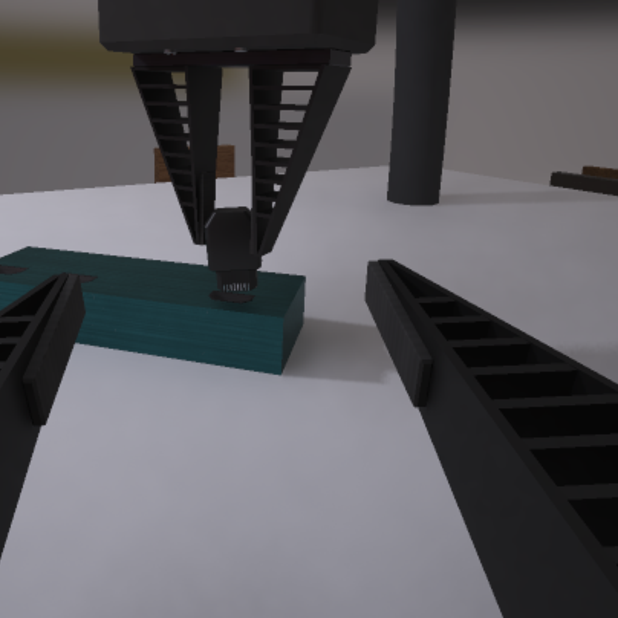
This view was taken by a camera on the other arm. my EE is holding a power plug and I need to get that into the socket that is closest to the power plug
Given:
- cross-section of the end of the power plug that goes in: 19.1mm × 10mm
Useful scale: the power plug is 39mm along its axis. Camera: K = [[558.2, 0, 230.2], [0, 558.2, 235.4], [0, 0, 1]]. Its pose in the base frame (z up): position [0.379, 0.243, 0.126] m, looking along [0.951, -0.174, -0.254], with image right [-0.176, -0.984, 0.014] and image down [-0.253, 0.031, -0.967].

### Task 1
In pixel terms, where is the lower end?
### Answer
(237, 287)
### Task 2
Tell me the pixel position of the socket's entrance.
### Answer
(230, 297)
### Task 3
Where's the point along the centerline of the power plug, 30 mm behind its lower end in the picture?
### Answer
(232, 228)
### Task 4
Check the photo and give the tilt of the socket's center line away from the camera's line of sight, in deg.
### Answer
69°
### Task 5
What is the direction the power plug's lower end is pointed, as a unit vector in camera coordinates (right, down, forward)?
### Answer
[0.09, 0.94, 0.34]
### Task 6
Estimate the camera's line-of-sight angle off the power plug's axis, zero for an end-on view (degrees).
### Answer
65°
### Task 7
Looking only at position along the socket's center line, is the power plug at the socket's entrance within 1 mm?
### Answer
No
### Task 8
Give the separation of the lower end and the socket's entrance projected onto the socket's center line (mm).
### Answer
6.1 mm
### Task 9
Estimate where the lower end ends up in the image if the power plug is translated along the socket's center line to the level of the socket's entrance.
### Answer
(237, 299)
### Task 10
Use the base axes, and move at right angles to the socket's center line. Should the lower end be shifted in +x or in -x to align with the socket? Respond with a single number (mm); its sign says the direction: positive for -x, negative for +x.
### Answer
-2.8
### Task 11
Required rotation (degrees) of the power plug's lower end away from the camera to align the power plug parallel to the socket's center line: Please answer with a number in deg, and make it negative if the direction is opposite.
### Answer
-5
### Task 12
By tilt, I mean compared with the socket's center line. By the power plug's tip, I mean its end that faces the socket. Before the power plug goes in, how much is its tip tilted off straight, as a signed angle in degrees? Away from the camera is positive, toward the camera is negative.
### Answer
+5°
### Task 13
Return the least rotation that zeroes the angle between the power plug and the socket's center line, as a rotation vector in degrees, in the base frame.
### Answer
[7, 4, 0]
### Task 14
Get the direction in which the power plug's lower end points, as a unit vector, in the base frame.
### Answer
[0.07, -0.12, -0.99]
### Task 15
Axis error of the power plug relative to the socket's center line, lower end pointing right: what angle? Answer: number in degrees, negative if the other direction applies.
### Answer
6
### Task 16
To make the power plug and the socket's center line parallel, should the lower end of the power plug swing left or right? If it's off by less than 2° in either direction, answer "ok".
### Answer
Left
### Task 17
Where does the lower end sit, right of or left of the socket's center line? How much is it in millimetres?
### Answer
Right, 3.3 mm
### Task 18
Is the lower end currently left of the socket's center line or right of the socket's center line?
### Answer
Right
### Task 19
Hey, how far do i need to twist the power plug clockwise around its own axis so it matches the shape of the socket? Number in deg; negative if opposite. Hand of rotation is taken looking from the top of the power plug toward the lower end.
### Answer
11
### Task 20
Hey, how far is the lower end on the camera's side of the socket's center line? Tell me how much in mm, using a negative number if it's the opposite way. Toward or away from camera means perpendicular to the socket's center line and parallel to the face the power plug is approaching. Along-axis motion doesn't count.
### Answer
2.2
